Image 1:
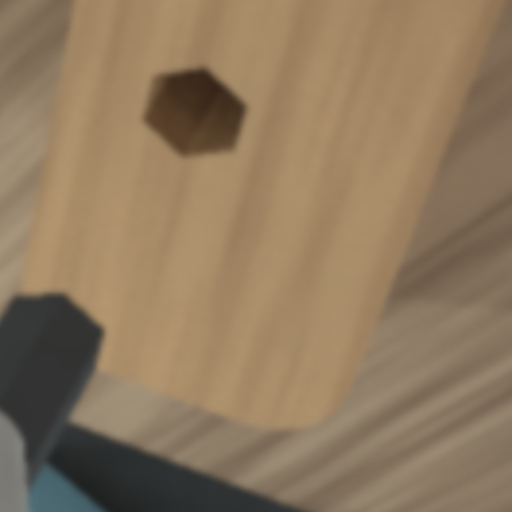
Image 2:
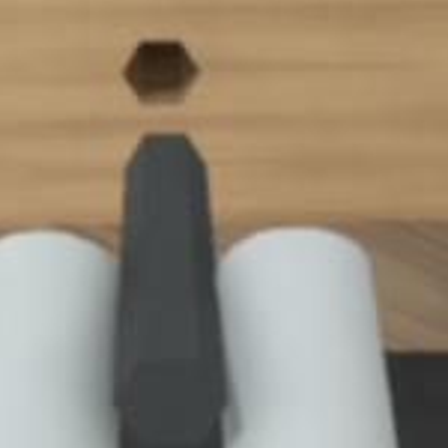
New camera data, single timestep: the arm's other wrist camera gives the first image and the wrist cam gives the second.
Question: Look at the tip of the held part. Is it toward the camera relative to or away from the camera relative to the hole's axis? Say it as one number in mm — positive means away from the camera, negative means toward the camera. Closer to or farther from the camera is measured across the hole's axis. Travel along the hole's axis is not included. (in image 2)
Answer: -1

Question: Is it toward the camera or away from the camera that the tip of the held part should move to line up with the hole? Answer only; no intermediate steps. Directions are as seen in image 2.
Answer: away
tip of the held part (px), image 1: (54, 332)
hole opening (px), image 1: (193, 113)
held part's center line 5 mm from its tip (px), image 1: (27, 378)
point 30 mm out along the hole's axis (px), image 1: (57, 350)
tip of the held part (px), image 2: (165, 166)
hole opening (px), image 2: (160, 73)
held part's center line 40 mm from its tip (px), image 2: (170, 399)
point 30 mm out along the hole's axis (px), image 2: (162, 178)
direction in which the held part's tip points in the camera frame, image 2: [0.04, -0.35, 0.93]
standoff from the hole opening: 29 mm
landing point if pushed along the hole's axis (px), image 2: (163, 66)
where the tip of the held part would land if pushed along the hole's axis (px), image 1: (185, 106)
